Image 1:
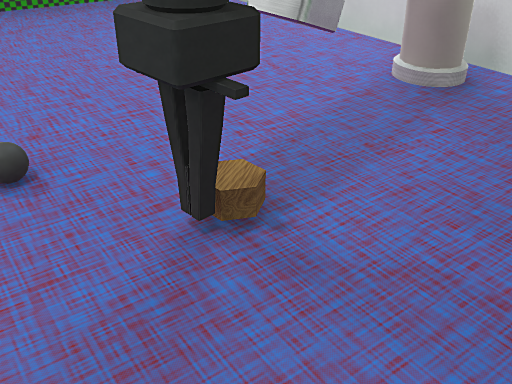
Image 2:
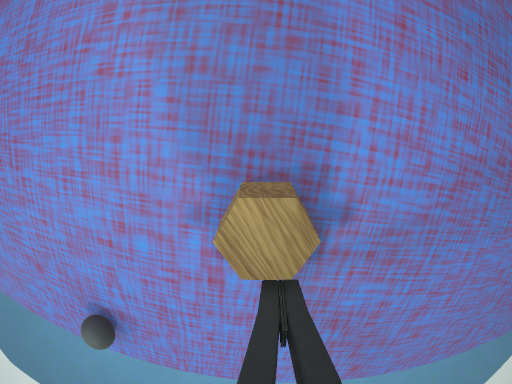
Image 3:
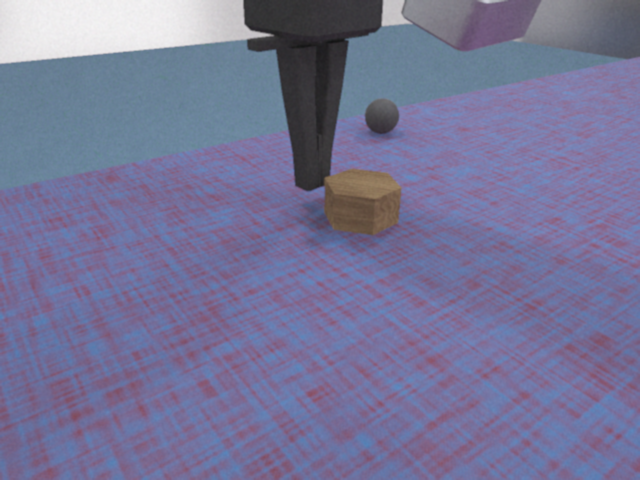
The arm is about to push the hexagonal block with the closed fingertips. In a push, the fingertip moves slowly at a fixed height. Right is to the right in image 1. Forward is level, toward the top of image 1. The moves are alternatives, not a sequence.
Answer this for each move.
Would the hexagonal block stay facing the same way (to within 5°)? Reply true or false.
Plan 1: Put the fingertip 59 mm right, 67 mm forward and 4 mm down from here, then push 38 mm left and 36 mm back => true
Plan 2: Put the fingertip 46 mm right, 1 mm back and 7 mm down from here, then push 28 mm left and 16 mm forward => false
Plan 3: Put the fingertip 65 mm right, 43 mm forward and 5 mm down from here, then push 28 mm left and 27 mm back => false
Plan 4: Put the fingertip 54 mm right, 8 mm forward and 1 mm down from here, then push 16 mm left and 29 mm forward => false
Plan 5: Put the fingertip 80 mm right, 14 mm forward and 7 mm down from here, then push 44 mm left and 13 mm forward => true
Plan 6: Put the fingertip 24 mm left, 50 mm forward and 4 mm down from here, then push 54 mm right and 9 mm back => false
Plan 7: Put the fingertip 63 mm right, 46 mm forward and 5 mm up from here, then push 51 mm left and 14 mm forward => false
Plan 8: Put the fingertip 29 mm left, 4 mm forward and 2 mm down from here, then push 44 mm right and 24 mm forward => true
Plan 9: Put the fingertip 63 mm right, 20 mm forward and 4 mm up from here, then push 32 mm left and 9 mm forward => true
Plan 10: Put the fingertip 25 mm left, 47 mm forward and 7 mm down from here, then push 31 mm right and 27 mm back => false
